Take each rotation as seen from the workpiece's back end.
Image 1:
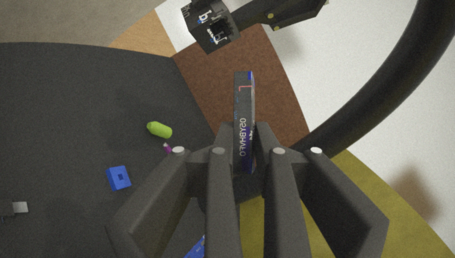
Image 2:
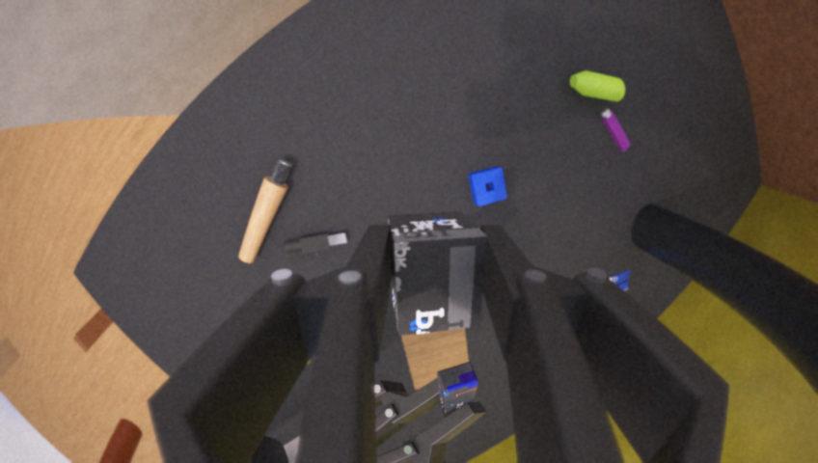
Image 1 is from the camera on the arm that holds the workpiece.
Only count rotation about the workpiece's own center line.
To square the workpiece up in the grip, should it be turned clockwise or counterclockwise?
clockwise
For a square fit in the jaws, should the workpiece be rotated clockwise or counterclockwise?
clockwise
